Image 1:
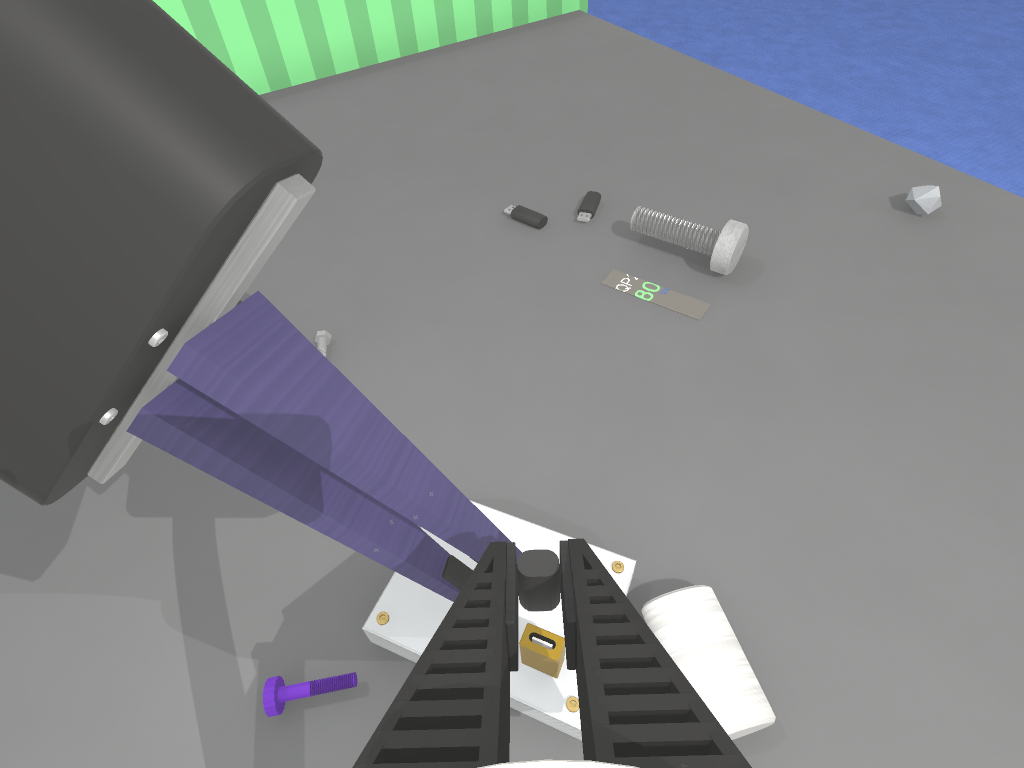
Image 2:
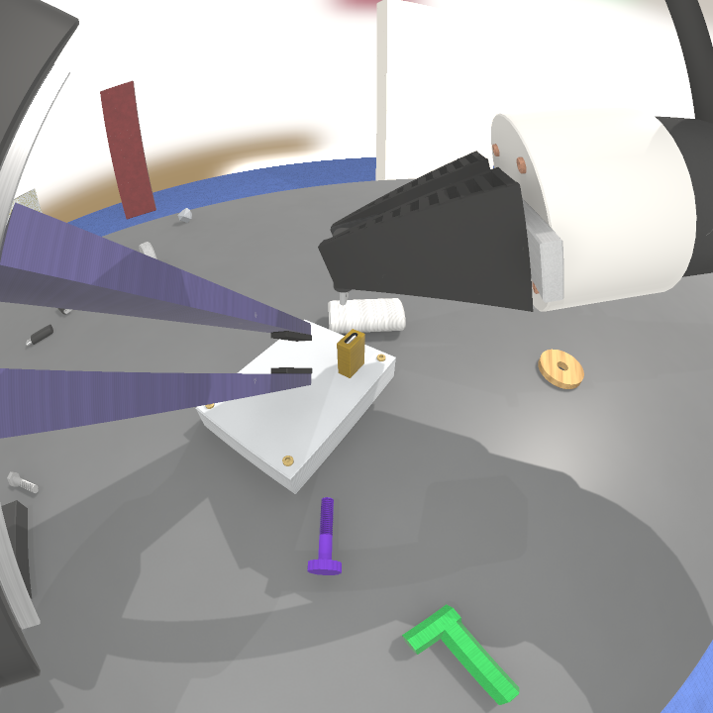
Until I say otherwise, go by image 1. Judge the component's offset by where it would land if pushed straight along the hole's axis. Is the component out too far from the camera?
Yes
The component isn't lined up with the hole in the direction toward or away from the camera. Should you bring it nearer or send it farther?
Nearer
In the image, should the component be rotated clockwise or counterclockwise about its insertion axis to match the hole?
clockwise
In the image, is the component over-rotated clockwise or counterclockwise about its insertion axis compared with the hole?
counterclockwise
